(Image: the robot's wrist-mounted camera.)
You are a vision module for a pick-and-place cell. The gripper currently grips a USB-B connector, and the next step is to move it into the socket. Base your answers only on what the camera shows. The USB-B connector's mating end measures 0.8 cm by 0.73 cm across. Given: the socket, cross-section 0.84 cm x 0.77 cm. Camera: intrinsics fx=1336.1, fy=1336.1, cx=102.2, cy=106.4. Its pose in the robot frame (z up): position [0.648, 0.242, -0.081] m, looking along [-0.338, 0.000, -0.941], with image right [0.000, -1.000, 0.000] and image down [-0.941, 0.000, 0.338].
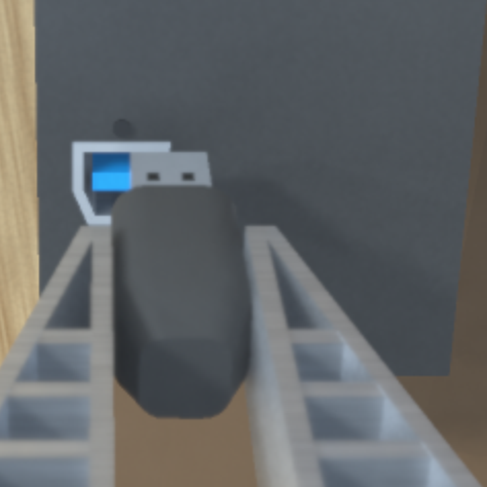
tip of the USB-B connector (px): (167, 181)
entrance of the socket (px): (121, 183)
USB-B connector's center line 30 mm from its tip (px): (182, 347)
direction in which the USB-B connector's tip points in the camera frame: [0.00, -0.43, 0.90]
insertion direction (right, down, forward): [0.00, -0.34, 0.94]
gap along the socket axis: 5.9 mm
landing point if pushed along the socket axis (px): (165, 160)
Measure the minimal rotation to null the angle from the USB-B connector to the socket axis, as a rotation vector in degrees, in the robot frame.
[0, 5, 0]
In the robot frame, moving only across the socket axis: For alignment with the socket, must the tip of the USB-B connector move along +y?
yes
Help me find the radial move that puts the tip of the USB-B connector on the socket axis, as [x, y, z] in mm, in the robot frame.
[-2.8, 4.8, 0.0]
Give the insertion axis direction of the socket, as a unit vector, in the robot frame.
[0.00, 0.00, -1.00]
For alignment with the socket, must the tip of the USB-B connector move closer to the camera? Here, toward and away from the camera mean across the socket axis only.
no
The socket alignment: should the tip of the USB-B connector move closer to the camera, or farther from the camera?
farther
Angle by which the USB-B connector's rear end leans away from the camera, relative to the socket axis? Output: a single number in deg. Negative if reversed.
5.4
